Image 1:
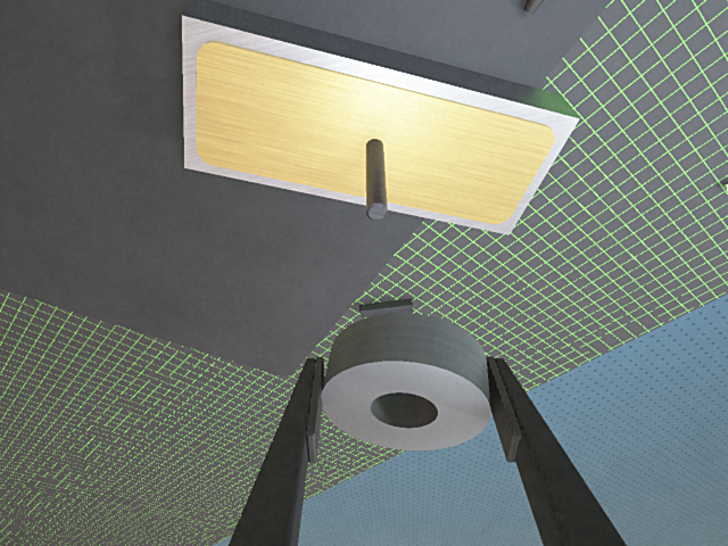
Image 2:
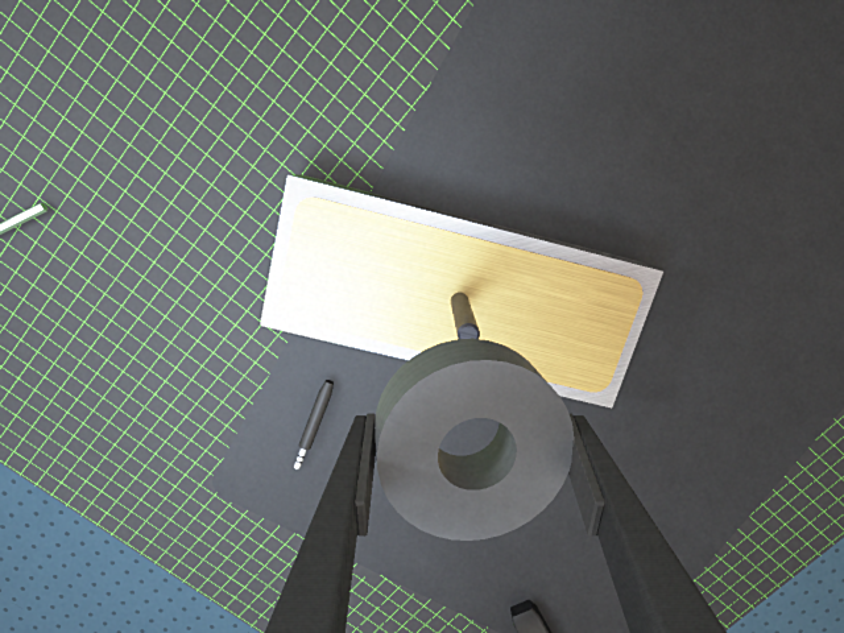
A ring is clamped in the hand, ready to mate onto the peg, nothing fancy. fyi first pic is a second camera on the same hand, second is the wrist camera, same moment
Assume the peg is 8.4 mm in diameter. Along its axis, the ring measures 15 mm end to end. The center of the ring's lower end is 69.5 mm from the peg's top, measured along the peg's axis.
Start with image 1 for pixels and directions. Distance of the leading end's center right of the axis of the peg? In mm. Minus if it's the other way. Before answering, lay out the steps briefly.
Leading end at (406, 363), peg at (376, 213)
Gap along the axis ≈ 69.5 mm
Pushed straight on, it lands at (394, 212)
Its miss has a component of 18.0 px right
Scale that way ≈ 2.6 px/mm
Offset = 18.0 / 2.6 = 6.9 mm
=> +6.9
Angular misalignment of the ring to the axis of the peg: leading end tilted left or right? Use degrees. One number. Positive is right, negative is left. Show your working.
Leading end at (406, 363)
10 mm back along its center line: (404, 395)
If it were straight, that would be at (409, 395)
The difference has a component of 4.5 px left
At about 3.83 px/mm, that's 4.5 / 3.83 = 1.2 mm
Its rear end leans asin(1.2 / 10) = 7° that way, so its leading end points right
=> +7
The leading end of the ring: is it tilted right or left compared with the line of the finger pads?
right
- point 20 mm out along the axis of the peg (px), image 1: (378, 247)
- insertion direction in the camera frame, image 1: [0.00, -0.69, 0.72]
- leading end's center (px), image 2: (464, 423)
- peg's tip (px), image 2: (468, 334)
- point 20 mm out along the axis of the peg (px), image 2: (473, 353)
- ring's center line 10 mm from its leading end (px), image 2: (472, 443)
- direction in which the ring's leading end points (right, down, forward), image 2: [-0.12, -0.26, 0.96]
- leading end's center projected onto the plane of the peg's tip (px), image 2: (449, 335)
